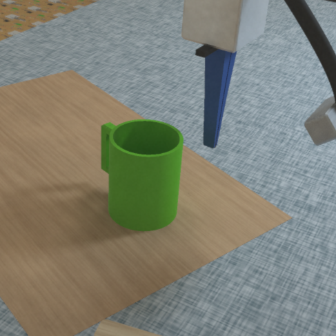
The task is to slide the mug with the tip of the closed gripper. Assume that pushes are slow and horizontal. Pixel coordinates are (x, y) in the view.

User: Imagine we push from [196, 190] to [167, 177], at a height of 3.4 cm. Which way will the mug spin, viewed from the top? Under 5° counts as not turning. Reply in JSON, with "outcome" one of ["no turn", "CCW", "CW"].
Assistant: {"outcome": "CCW"}
